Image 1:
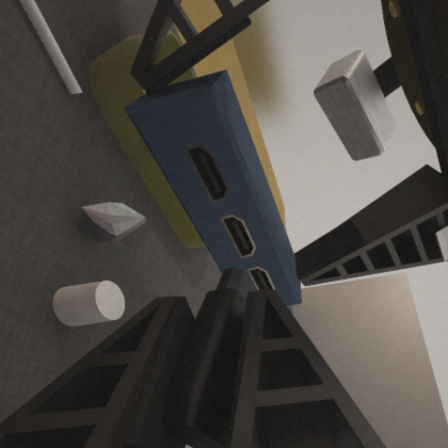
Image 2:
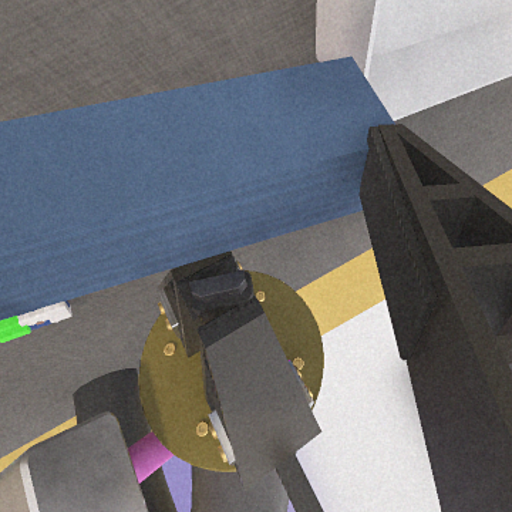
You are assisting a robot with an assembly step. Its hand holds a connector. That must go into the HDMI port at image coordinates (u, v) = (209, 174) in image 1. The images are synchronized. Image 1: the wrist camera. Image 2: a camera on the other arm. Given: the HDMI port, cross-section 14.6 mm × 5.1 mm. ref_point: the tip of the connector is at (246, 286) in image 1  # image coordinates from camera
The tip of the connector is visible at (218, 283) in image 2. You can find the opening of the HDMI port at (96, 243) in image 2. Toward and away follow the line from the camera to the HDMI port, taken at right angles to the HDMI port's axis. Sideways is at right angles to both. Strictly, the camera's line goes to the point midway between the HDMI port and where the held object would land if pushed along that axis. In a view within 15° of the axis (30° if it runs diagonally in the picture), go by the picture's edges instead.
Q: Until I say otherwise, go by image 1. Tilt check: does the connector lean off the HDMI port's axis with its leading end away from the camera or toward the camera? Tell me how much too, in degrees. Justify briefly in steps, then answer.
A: If it were straight, the connector would be seen about 40° from end-on
It's seen about 47° from end-on
Its rear end leans 47 - 40 = 7° away from the camera, so its leading end points toward the camera
Answer: 7 degrees toward
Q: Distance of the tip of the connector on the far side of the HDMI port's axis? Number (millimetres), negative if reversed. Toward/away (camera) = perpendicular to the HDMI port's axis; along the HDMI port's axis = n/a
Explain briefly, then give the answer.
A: Image 1: leading end at (246, 286), HDMI port at (209, 174)
Image 2: leading end at (218, 283), HDMI port at (96, 243)
Let g be the gap along the axis, d the offset away from image 1's camera, and s the offset to the right in image 1
s ≈ 16.1 mm
In image 1 it looks 21.2 mm out along the axis: 0.42 g + 0.89 d - 0.17 s = 21.2
In image 2 it looks 25.5 mm out along the axis: 0.54 g - 0.19 d + 0.82 s = 25.5
Solving: g = 27.6 mm, d = 13.8 mm
Answer: 13.8
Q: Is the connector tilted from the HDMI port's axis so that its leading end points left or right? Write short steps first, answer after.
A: Leading end at (246, 286)
30 mm back along its center line: (214, 389)
If it were straight, that would be at (232, 383)
The difference has a component of 15.0 px left
At about 5.23 px/mm, that's 15.0 / 5.23 = 2.9 mm
Its rear end leans asin(2.9 / 30) = 6° that way, so its leading end points right
Answer: right
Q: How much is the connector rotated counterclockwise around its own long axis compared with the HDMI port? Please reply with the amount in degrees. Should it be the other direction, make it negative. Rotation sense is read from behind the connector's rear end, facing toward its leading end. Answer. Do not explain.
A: 6
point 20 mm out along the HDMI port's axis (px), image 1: (195, 206)
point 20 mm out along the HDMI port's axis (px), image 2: (123, 281)
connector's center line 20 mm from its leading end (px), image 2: (224, 298)
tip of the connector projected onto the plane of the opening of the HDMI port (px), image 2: (206, 233)
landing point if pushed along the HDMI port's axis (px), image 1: (253, 232)
